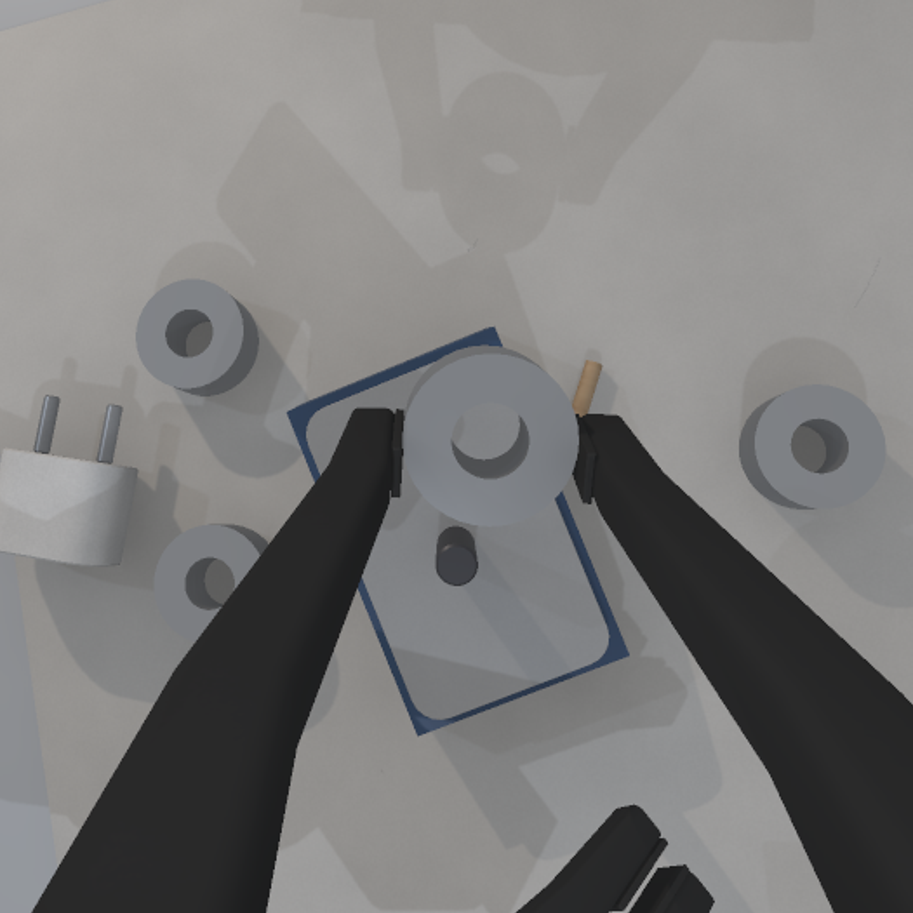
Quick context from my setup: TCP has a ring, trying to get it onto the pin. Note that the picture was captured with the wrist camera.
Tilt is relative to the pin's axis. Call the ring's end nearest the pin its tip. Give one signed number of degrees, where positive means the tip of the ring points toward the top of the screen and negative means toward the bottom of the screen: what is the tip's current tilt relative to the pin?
7
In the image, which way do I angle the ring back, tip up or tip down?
Tip down
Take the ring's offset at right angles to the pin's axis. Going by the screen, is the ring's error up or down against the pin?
The error is up on the screen.
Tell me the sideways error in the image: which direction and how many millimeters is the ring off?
Right, 5.1 mm
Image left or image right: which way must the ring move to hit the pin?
Image left
